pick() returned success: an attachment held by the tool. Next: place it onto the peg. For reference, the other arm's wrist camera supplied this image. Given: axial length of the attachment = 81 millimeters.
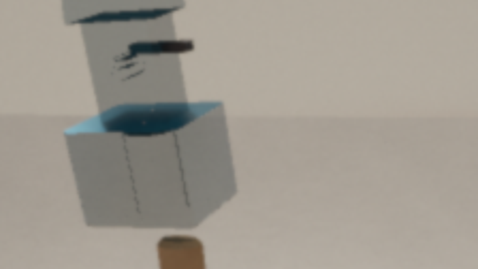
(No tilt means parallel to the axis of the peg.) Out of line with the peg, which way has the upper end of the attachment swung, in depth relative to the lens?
Toward the lens
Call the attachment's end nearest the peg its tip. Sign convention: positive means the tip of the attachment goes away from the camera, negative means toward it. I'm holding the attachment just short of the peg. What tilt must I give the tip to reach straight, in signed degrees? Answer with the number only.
-3
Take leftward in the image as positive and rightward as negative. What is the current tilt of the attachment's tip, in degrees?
-3°
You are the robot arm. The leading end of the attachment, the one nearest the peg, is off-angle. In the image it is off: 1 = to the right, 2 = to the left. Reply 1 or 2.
1
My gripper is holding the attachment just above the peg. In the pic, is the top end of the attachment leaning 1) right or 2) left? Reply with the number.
2
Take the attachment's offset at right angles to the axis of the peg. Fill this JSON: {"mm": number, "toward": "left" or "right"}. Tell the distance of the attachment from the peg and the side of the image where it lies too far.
{"mm": 2, "toward": "left"}
